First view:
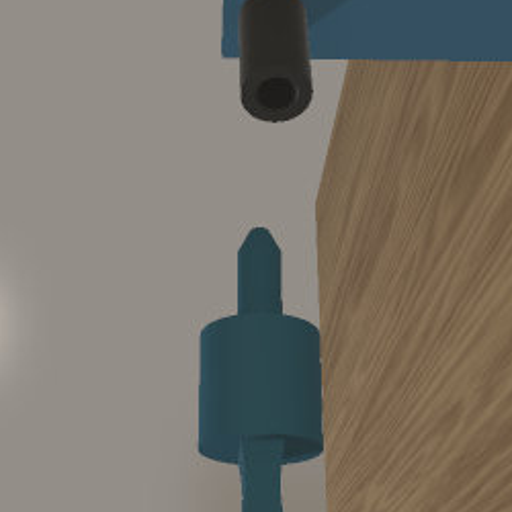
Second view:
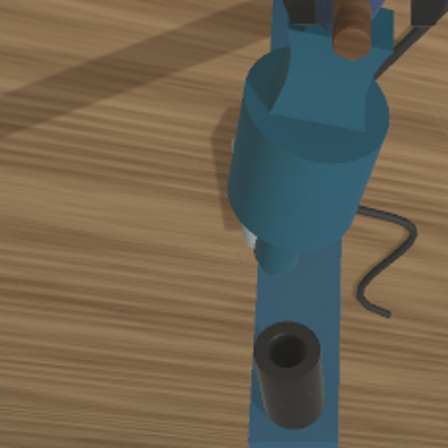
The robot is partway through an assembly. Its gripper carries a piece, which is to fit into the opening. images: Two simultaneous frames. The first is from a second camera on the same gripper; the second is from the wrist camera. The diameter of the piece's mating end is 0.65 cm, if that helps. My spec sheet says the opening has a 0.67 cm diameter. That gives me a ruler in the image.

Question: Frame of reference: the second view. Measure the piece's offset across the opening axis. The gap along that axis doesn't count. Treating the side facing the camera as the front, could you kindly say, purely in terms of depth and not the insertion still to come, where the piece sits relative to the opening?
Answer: In front of it

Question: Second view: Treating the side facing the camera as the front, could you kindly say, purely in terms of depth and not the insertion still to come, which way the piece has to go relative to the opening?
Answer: Toward the back

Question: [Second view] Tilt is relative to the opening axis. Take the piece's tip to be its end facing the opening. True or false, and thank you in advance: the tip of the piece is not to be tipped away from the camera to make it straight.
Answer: True

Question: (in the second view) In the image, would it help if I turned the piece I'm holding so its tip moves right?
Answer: Yes
